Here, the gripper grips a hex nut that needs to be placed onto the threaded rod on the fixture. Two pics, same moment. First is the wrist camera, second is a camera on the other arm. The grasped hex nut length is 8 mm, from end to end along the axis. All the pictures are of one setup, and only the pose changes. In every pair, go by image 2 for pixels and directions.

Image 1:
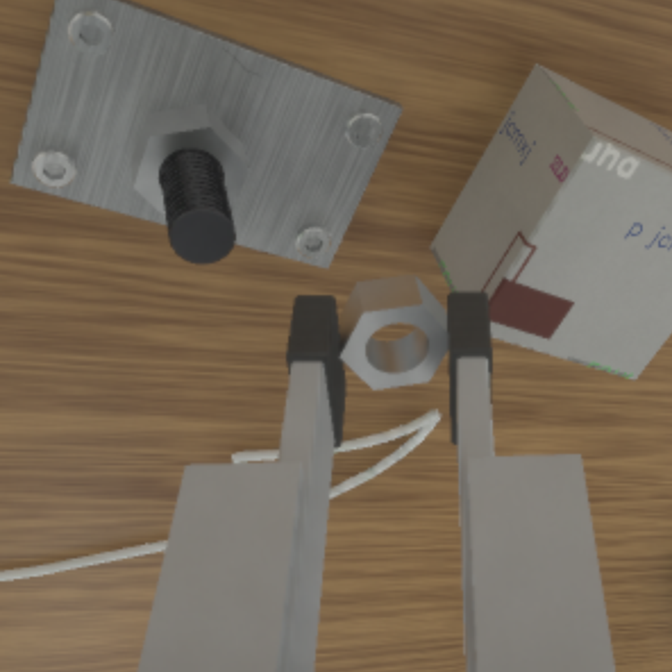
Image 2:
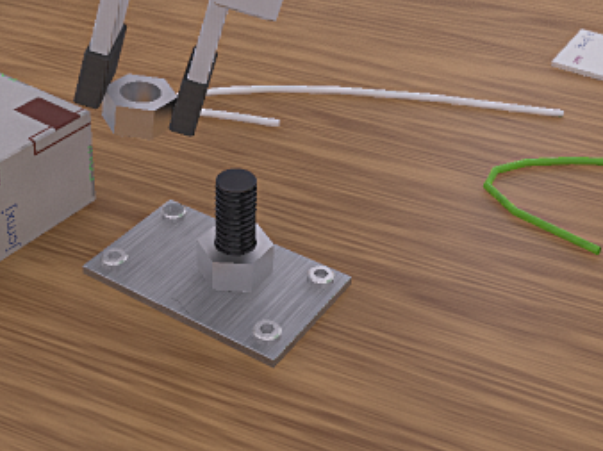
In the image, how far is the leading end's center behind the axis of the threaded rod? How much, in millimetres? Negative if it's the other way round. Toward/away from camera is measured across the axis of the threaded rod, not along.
22.8

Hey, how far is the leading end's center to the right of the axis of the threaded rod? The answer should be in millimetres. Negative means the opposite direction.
-23.2
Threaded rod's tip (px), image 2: (236, 179)
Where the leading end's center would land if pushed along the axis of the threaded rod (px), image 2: (138, 130)

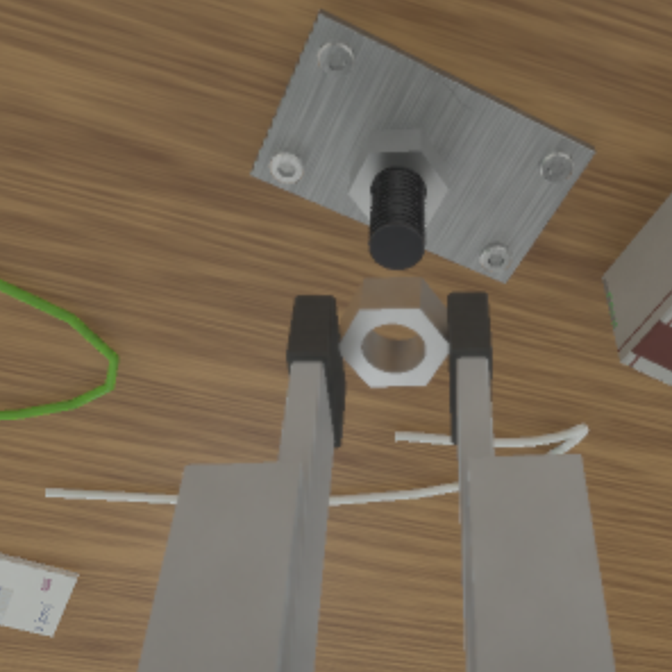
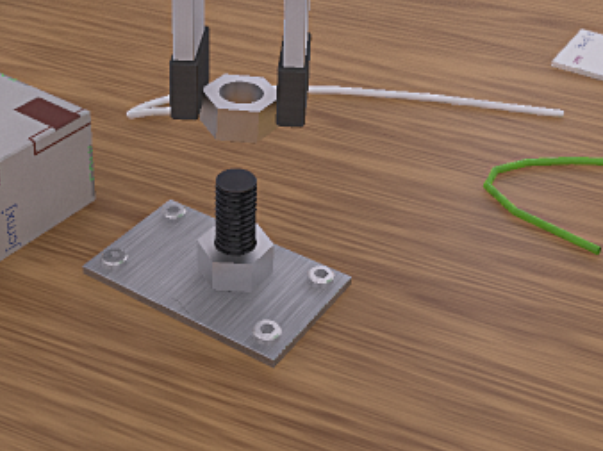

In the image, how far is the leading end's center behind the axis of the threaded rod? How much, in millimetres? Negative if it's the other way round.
5.3

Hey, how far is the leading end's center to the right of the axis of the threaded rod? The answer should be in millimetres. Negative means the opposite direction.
0.6
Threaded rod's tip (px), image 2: (236, 179)
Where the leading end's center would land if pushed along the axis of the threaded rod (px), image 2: (238, 166)
